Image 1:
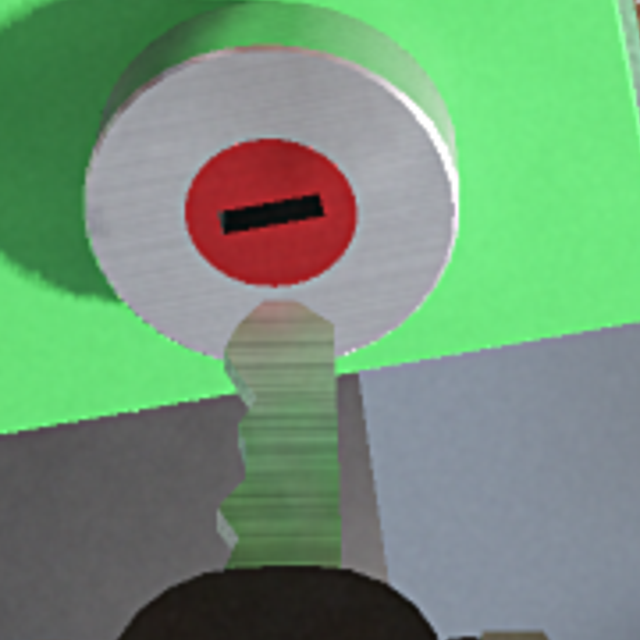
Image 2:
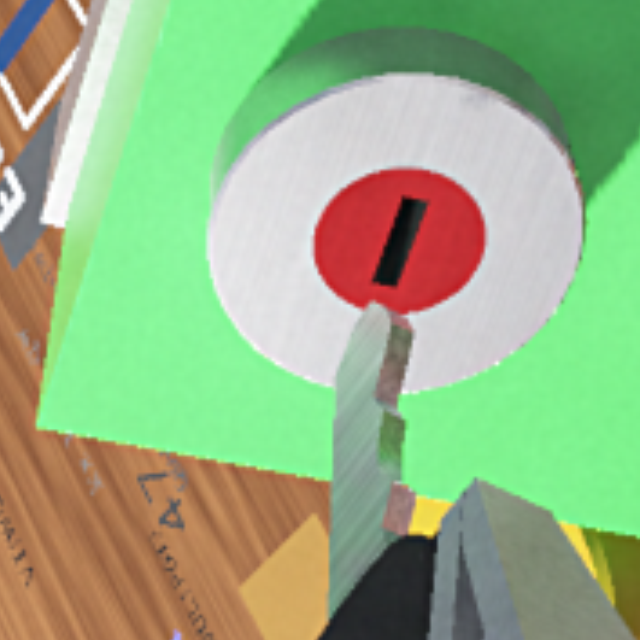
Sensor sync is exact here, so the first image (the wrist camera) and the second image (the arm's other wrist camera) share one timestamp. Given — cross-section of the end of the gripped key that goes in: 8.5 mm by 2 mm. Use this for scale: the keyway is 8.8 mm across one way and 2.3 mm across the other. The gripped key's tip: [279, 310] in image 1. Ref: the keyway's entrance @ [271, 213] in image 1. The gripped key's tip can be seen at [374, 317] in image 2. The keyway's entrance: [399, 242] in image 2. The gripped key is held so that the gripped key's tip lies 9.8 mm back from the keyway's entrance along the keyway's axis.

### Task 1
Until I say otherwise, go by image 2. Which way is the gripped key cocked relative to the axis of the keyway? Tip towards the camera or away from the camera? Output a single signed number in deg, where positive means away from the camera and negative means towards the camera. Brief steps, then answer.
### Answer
Tip at [374, 317]
30 mm back along its center line: [373, 625]
If it were straight, that would be at [403, 614]
The difference has a component of 7.2 px away from the camera
At about 12.03 px/mm, that's 7.2 / 12.03 = 0.6 mm
Its tail end leans asin(0.6 / 30) = 1° that way, so its tip points towards the camera
Final answer: -1
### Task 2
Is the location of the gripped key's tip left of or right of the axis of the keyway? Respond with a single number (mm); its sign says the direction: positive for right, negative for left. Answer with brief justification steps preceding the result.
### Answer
Tip at [374, 317], keyway at [399, 242]
Gap along the axis ≈ 9.8 mm
Pushed straight in, it lands at [367, 242]
Its miss has a component of 32.5 px left
Scale that way ≈ 12.08 px/mm
Offset = 32.5 / 12.08 = 2.7 mm
Final answer: -2.7
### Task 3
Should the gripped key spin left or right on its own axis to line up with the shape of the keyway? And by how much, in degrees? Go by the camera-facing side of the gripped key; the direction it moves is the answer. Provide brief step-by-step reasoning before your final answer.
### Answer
Across its tip, its midline runs from [363, 312] to [385, 322]
Matched to the keyway, that would run from [362, 314] to [386, 320]
So it's rolled about 13° right
Final answer: Left, 13 degrees
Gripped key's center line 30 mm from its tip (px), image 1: [277, 613]
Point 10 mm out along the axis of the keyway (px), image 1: [263, 286]
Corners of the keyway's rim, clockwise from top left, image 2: [402, 195], [429, 201], [396, 287], [370, 282]
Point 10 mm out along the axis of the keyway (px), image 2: [409, 318]
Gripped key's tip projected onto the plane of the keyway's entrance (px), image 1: [286, 238]
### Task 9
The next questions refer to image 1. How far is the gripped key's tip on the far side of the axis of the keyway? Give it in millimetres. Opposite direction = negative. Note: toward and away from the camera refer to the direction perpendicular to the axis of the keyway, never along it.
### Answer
2.3
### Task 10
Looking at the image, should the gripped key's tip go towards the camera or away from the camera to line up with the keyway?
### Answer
Towards
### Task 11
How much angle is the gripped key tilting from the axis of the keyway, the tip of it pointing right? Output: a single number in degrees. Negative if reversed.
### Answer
-3
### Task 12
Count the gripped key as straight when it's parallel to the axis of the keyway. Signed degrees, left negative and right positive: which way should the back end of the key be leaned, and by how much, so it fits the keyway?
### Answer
-3°
